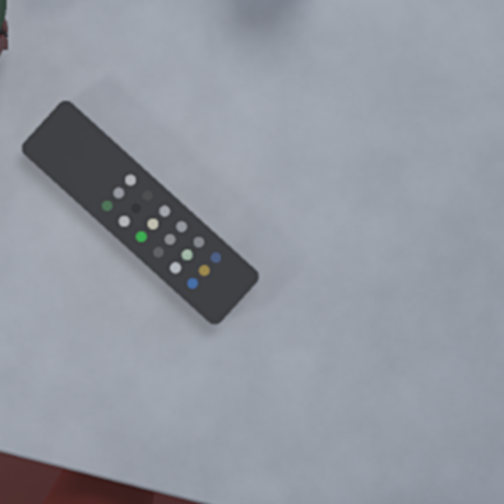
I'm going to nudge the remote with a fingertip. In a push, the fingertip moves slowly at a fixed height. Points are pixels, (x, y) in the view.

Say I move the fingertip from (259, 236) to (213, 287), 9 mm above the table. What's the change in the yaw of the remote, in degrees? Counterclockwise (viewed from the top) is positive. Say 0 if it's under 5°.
-21
